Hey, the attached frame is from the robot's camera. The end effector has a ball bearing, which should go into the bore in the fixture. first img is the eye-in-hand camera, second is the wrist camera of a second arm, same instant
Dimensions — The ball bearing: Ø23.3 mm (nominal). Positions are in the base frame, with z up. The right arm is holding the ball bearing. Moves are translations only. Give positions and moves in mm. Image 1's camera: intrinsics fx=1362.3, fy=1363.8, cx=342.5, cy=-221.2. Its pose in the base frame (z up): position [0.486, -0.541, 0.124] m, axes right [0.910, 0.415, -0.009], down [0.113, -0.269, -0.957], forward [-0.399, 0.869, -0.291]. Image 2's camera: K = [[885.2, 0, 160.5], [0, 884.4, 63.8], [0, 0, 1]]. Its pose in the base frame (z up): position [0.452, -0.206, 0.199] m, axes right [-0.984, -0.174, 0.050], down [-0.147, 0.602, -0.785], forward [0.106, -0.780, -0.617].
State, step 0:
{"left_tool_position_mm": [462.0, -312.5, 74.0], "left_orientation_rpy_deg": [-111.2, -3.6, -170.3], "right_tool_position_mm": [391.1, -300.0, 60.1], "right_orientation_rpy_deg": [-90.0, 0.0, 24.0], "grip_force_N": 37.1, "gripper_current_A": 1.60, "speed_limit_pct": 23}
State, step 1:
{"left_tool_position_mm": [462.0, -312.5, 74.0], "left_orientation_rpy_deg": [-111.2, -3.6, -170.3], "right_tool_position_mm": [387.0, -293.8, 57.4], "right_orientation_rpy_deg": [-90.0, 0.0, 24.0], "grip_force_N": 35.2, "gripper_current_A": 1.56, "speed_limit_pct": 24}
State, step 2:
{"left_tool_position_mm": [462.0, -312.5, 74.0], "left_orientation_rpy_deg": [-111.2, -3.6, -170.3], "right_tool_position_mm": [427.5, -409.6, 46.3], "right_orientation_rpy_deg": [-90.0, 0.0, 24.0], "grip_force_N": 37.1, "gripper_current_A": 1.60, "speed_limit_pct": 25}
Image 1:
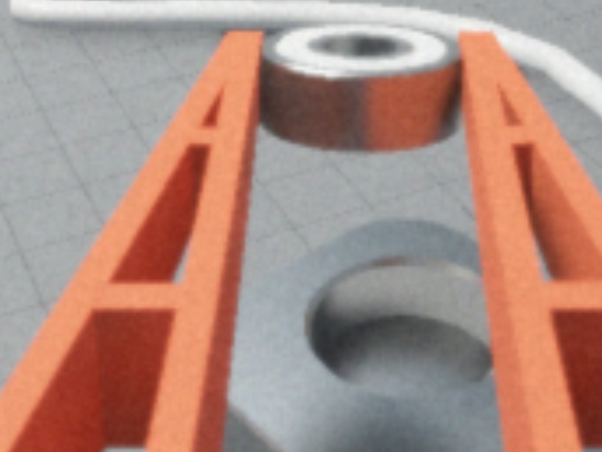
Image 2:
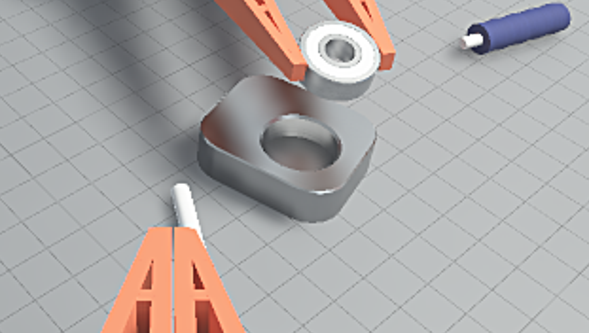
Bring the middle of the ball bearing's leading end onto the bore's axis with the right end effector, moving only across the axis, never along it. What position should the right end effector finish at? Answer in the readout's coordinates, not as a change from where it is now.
[432.7, -407.1, 46.3]
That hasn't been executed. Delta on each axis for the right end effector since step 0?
[36.4, -109.6, -13.8]
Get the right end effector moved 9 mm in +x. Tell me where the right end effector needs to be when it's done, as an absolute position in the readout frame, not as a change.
[436.5, -409.6, 46.3]
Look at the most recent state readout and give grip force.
37.1 N
